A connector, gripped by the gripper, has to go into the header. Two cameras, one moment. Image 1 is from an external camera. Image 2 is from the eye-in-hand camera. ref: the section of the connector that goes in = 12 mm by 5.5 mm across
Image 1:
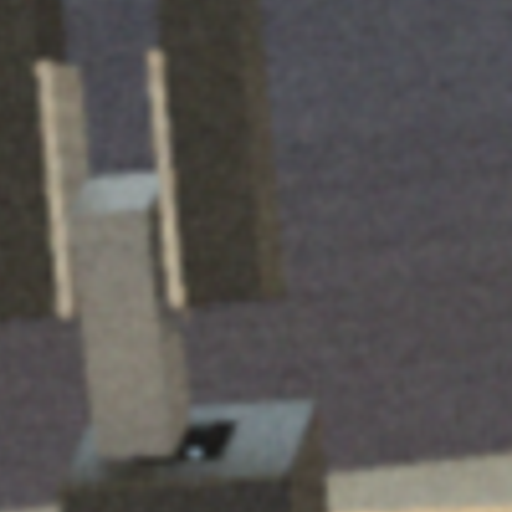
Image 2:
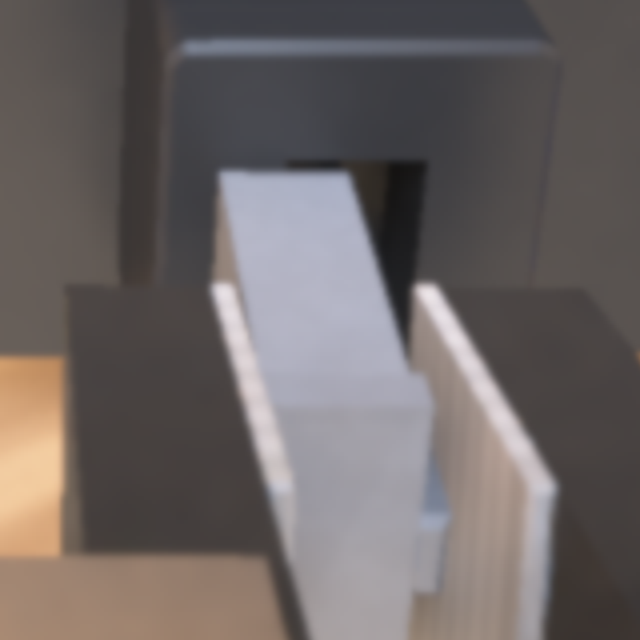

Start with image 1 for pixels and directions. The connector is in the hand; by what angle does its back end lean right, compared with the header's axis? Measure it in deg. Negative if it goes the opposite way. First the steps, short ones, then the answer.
Leading end at (145, 441)
10 mm back along its center line: (130, 310)
If it were straight, that would be at (133, 310)
The difference has a component of 3.3 px left
At about 13.69 px/mm, that's 3.3 / 13.69 = 0.2 mm
Its back end leans asin(0.2 / 10) = 1° that way, so its leading end points right
Answer: -1
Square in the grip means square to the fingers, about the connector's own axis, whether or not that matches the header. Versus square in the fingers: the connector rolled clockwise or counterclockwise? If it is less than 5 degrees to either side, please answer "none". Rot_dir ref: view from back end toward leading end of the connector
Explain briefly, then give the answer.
Across its leading end, its midline runs from (108, 444) to (182, 438)
Square in the fingers, that would run from (108, 444) to (182, 438)
So it's rolled about 0°
Answer: none
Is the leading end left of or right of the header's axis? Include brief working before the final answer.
Leading end at (145, 441), header at (189, 441)
Gap along the axis ≈ 0.2 mm
Pushed straight in, it lands at (145, 444)
Its miss has a component of 44.1 px left
Scale that way ≈ 13.66 px/mm
Offset = 44.1 / 13.66 = 3.2 mm
Answer: left
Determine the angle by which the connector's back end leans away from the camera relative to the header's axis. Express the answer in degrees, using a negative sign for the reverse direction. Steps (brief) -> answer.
Leading end at (145, 441)
10 mm back along its center line: (130, 310)
If it were straight, that would be at (133, 310)
The difference has a component of 0.1 px farther from the camera
At about 2.82 px/mm, that's 0.1 / 2.82 = 0.0 mm
Its back end leans asin(0.0 / 10) = 0° that way
Answer: 0
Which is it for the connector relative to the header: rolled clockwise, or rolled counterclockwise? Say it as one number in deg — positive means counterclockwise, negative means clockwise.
0
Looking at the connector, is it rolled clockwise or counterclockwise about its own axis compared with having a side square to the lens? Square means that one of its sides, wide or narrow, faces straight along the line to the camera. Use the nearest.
clockwise
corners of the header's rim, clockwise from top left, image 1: (157, 423), (240, 419), (222, 460), (137, 464)
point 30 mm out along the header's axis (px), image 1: (154, 45)
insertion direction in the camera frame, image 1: [0.12, 0.98, 0.18]
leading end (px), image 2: (274, 289)
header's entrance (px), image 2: (346, 285)
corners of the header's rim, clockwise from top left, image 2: (286, 159), (428, 159), (402, 403), (268, 404)
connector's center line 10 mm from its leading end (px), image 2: (302, 418)
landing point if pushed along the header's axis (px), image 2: (273, 286)
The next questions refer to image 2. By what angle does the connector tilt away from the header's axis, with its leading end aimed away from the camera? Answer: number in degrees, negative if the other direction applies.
0
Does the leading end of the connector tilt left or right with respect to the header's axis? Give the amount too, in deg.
1 degree right
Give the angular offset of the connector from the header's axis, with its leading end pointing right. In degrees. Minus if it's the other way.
1
